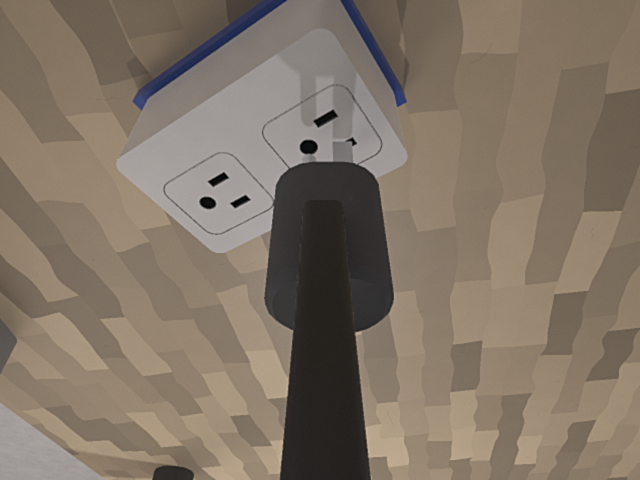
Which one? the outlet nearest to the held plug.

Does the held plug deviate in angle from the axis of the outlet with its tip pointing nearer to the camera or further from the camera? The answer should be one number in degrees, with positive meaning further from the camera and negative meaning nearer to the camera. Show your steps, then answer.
Tip at (326, 158)
20 mm back along its center line: (327, 196)
If it were straight, that would be at (327, 196)
The difference has a component of 0.0 px further from the camera
At about 2.49 px/mm, that's 0.0 / 2.49 = 0.0 mm
Its rear end leans asin(0.0 / 20) = 0° that way
Answer: 0
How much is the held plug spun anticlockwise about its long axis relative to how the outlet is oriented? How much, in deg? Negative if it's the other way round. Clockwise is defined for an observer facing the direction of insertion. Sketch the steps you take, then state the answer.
Across its tip, its midline runs from (302, 159) to (350, 158)
Matched to the outlet, that would run from (306, 169) to (347, 147)
So it's rolled about 32° clockwise
Answer: -32
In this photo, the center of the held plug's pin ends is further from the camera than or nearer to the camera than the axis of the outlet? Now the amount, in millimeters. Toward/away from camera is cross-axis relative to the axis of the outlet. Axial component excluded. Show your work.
Tip at (326, 158), outlet at (322, 139)
Gap along the axis ≈ 7.1 mm
Pushed straight in, it lands at (326, 147)
Its miss has a component of 7.6 px further from the camera
Scale that way ≈ 2.44 px/mm
Offset = 7.6 / 2.44 = 3.1 mm
Answer: further, 3.1 mm
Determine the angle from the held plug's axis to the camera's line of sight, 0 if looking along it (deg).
35°
